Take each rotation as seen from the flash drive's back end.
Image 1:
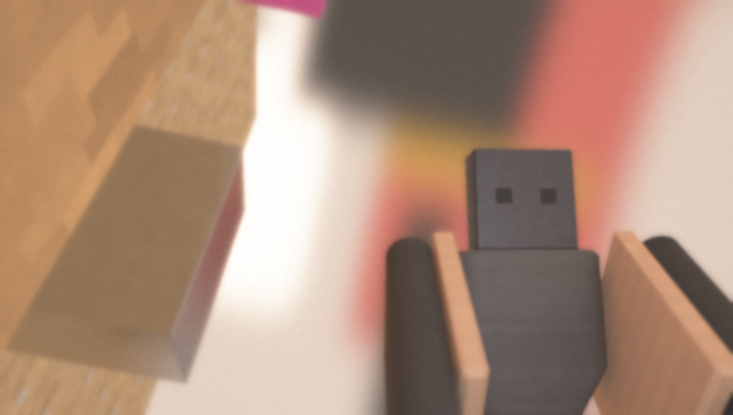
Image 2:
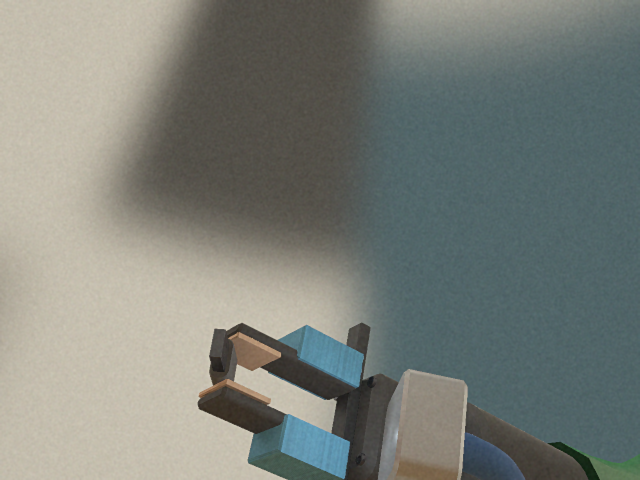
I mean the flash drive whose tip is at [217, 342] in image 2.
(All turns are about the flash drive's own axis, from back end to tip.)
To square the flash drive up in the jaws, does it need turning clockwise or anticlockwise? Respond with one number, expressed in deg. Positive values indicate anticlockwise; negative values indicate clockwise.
4
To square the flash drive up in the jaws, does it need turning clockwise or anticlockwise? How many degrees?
4° anticlockwise
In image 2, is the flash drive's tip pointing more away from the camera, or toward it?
Toward
